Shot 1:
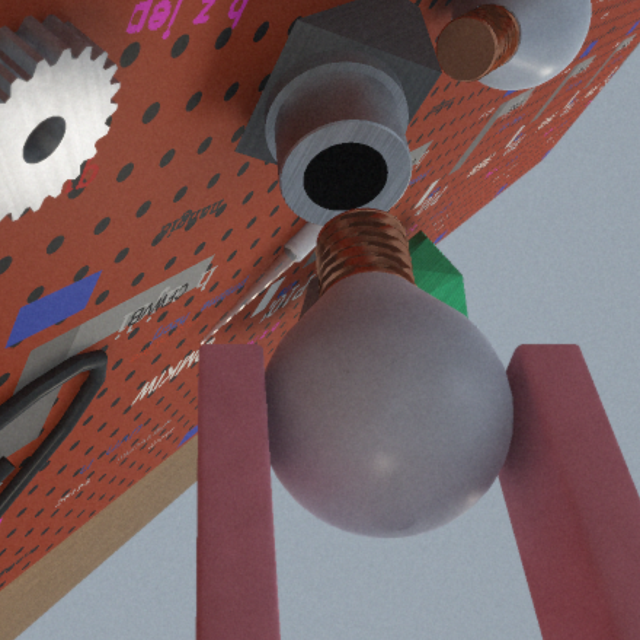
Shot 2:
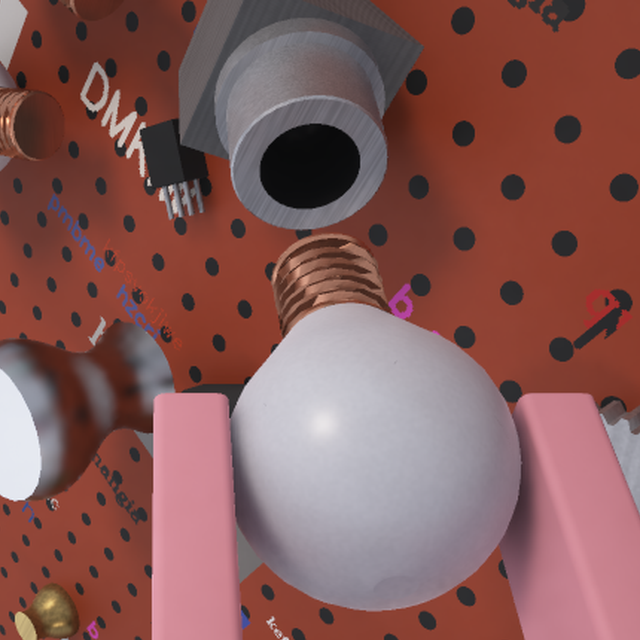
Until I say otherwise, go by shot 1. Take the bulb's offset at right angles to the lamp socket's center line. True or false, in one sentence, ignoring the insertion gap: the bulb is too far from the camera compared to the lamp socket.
False, it is not too far from the camera.
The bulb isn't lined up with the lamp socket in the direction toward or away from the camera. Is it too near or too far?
Too near
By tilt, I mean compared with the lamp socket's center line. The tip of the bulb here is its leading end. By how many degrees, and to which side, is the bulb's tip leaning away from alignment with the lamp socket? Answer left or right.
2 degrees, right
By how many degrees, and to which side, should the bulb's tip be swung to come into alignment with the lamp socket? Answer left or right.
2 degrees, left
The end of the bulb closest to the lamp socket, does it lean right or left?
It leans right.
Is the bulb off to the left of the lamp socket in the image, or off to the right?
It's off to the right.
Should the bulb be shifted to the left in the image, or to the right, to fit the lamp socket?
It should be shifted to the left.
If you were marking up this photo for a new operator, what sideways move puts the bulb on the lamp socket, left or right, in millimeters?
Left, 0.8 mm
